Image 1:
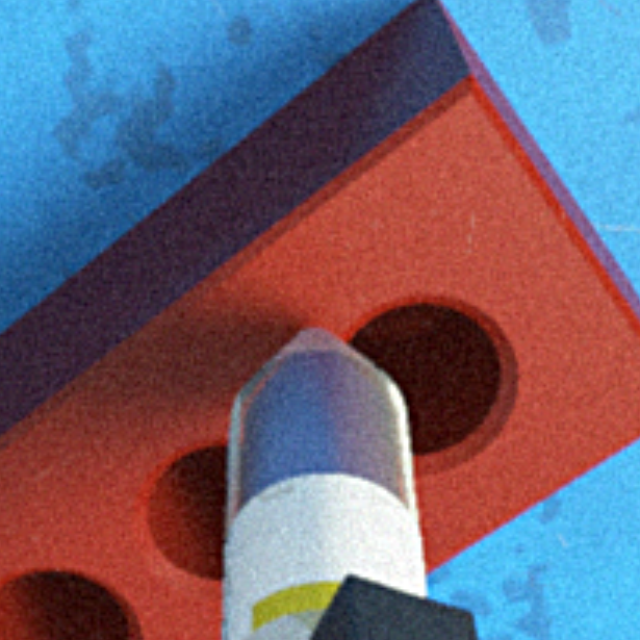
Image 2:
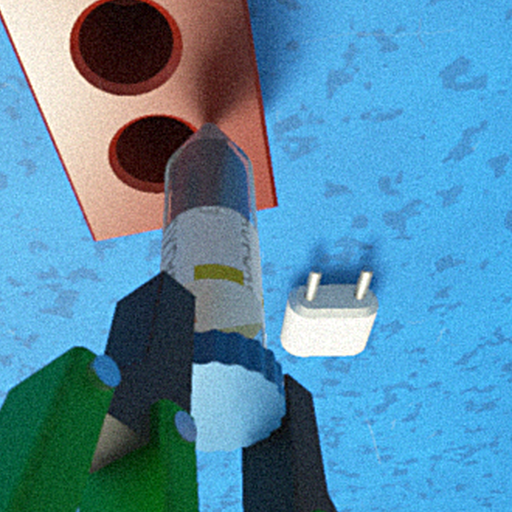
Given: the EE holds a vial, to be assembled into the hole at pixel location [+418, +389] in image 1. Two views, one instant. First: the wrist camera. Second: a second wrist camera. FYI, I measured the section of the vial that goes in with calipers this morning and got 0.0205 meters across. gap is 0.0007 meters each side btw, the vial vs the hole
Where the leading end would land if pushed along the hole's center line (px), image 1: (313, 336)
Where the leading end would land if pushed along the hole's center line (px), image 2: (208, 125)
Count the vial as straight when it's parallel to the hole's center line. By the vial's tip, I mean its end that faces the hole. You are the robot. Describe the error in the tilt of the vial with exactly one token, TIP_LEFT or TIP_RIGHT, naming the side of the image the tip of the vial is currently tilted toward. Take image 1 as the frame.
TIP_RIGHT
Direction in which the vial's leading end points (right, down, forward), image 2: [0.03, -0.73, 0.68]
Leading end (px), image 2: (209, 131)
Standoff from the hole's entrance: 3 mm
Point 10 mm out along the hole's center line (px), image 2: (159, 181)
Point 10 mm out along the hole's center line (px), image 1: (427, 425)
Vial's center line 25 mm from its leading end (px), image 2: (209, 193)
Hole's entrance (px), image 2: (157, 155)
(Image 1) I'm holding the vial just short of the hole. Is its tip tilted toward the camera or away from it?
Toward the camera.
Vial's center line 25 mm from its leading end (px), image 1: (319, 459)
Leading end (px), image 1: (315, 345)
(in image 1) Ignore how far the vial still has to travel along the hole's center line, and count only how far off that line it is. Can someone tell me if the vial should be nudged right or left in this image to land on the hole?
It should be nudged right.
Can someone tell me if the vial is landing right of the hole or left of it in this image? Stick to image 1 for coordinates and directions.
It's landing left of it.
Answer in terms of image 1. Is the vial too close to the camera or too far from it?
Too close
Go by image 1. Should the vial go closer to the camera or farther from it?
Farther
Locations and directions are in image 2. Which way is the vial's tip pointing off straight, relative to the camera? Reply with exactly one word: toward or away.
away
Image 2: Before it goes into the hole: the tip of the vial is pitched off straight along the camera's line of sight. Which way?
Away from the lens
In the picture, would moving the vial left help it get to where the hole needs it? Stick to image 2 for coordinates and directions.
Yes
